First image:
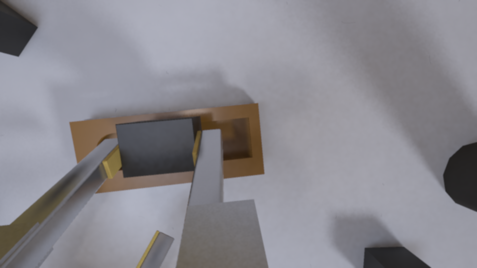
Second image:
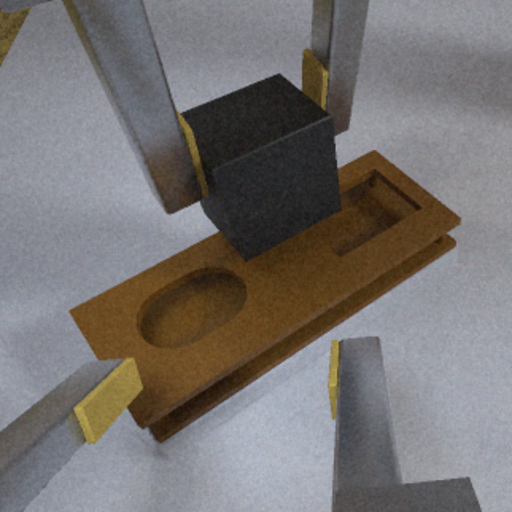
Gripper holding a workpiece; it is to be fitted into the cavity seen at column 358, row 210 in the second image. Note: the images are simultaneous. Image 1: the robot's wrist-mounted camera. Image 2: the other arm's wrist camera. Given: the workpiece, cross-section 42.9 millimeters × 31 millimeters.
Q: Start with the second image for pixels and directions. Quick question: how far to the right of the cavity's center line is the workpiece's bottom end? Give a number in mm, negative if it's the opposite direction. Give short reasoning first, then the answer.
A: Leading end at [273, 212], cavity at [358, 210]
Gap along the axis ≈ 14.7 mm
Pushed straight in, it lands at [281, 239]
Its miss has a component of 81.3 px left
Scale that way ≈ 2.34 px/mm
Offset = 81.3 / 2.34 = 34.7 mm
Answer: -34.7

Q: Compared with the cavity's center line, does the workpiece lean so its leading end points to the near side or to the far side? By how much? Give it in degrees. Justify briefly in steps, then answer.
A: If it were straight, the workpiece would be seen about 48° from end-on
It's seen about 48° from end-on
Its back end leans 48 - 48 = 0°
Answer: 0°

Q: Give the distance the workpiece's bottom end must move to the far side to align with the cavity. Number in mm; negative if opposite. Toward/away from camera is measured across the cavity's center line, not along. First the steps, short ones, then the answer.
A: Leading end at [273, 212], cavity at [358, 210]
Gap along the axis ≈ 14.7 mm
Pushed straight in, it lands at [281, 239]
Its miss has a component of 19.7 px to the near side
Scale that way ≈ 1.69 px/mm
Offset = 19.7 / 1.69 = 11.7 mm
Answer: 11.7
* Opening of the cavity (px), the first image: [223, 140]
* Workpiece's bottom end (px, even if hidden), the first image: [173, 139]
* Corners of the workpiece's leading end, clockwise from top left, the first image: [142, 121], [199, 116], [204, 156], [147, 161]
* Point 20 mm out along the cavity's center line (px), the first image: [222, 144]
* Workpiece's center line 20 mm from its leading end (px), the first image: [166, 143]
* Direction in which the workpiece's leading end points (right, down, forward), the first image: [-0.06, -0.12, 0.99]
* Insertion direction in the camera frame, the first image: [-0.06, -0.12, 0.99]
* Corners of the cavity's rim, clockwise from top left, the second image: [294, 212], [374, 168], [422, 207], [340, 257]
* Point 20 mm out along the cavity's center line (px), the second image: [356, 171]
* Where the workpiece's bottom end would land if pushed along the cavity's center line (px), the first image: [177, 136]

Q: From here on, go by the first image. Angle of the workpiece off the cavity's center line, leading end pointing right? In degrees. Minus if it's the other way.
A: 0
